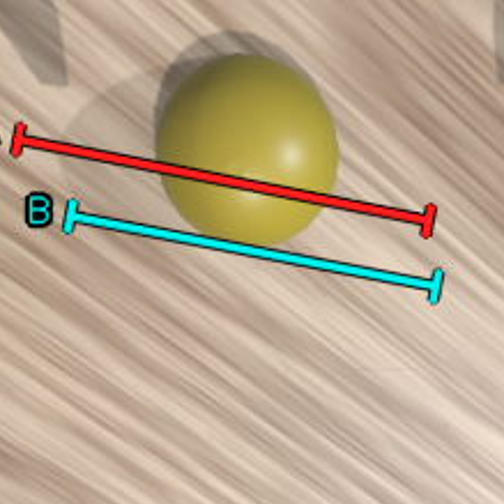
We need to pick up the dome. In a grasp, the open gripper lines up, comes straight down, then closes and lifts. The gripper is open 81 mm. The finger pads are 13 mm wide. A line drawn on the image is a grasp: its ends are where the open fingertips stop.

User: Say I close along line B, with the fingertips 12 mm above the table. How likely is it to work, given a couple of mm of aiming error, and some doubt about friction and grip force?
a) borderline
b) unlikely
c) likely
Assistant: b
